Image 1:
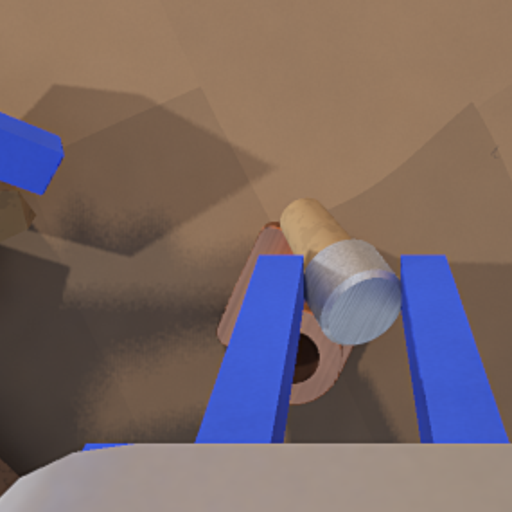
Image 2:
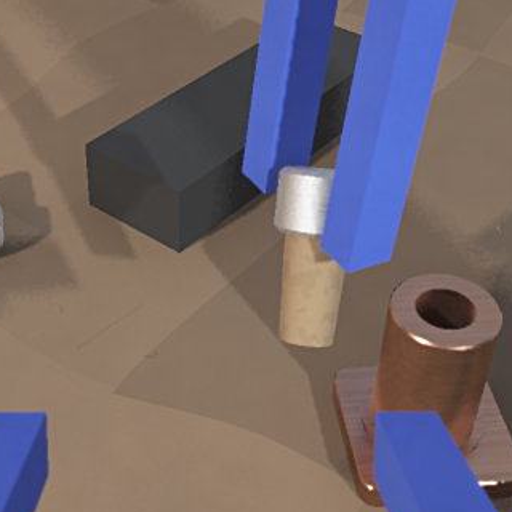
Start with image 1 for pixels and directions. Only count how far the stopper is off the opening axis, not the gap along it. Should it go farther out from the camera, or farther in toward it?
Farther out from the camera, 32.5 mm.
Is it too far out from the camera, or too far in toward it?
Too far in toward the camera, 32.5 mm.
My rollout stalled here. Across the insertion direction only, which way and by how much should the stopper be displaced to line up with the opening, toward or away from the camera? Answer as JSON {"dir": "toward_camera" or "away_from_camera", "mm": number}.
{"dir": "away_from_camera", "mm": 32.5}
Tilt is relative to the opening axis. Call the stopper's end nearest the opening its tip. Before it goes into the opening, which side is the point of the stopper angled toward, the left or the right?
It's angled toward the left.
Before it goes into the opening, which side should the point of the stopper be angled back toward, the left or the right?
It should be angled back toward the right.
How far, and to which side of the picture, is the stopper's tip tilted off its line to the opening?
28° to the left
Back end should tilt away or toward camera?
toward
